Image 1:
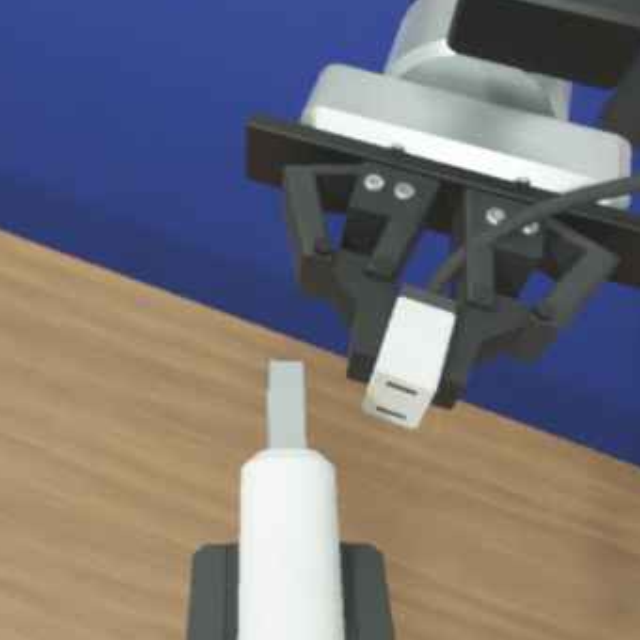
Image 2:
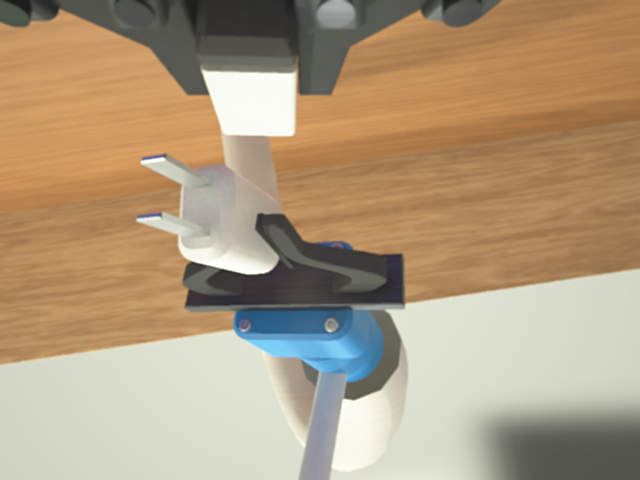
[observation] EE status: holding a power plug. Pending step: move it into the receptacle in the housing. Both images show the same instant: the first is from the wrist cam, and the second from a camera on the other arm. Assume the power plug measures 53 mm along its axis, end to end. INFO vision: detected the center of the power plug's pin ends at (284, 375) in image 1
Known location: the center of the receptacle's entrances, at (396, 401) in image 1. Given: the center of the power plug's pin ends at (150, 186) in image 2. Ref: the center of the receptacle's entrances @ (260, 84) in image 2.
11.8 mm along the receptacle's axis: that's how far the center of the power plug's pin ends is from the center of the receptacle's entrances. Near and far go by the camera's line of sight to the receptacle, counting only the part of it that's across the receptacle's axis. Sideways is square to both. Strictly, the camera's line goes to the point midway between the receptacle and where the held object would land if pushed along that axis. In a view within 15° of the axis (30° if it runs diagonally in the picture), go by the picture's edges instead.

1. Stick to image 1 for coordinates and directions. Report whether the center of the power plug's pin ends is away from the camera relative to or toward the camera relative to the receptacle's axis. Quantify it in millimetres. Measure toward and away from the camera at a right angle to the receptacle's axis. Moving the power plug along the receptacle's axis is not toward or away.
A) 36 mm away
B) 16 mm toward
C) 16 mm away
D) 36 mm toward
B

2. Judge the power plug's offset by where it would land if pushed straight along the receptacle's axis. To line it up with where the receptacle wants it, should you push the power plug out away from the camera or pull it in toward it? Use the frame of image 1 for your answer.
Push out

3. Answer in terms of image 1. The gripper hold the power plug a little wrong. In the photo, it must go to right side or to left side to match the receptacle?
Right side

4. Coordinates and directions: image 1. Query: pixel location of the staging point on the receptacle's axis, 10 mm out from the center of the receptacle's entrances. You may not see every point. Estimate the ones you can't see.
(384, 441)

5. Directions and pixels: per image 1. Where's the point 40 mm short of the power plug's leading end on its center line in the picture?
(288, 594)

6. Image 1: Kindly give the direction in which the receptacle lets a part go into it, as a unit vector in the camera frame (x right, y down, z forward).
[0.34, -0.74, 0.58]

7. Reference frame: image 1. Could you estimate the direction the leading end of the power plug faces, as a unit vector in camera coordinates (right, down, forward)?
[-0.02, -0.81, 0.59]

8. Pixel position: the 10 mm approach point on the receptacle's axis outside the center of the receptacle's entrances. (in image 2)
(263, 110)

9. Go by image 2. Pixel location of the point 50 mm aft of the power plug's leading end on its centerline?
(256, 233)

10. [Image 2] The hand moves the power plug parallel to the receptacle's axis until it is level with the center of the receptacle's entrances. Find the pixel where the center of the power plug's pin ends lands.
(128, 165)

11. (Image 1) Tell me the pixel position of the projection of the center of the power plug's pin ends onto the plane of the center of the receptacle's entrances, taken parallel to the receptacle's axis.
(303, 328)

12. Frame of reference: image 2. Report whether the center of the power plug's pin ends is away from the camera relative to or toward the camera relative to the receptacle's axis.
toward

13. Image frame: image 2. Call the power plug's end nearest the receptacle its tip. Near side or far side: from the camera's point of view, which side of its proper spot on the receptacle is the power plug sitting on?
Near side
